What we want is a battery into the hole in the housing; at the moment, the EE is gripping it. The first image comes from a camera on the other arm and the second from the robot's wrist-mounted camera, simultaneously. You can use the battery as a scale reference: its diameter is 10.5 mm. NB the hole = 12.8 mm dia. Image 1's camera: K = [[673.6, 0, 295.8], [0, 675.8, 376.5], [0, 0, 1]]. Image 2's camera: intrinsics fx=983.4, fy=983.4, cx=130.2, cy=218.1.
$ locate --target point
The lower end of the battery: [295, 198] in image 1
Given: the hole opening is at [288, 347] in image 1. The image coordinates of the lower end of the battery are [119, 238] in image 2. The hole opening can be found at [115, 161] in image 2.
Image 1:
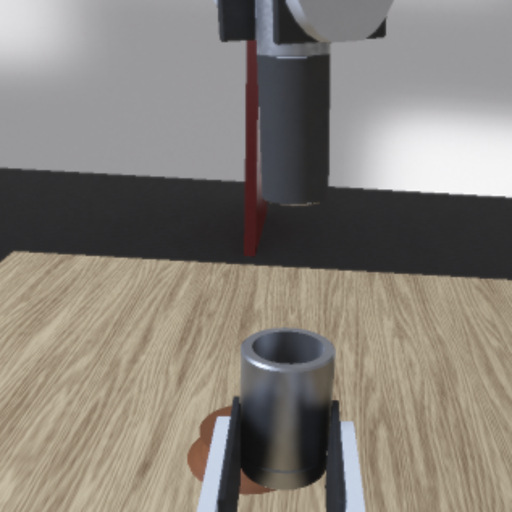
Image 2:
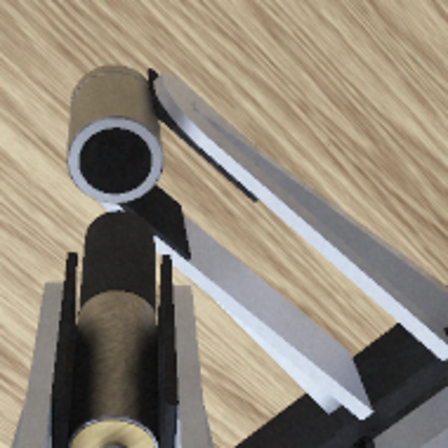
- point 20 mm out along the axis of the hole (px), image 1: [293, 236]

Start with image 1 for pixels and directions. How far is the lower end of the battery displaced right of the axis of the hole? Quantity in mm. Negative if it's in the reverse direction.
0.1
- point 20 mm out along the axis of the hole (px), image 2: [117, 217]
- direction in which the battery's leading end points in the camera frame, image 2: [0.01, -0.52, 0.85]

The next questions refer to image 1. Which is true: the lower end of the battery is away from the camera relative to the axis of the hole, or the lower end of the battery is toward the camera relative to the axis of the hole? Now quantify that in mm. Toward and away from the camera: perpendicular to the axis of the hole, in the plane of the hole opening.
0.3 mm toward
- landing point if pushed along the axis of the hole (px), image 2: [117, 162]

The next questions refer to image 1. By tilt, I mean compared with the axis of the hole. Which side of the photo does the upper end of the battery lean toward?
The left.

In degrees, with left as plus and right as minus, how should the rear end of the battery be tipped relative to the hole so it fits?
-3°
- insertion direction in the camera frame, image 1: [-0.04, 0.87, 0.49]
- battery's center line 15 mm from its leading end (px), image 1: [294, 95]
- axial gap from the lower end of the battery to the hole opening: 26.3 mm
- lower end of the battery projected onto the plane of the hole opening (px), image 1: [289, 347]
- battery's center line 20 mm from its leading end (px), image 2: [117, 320]
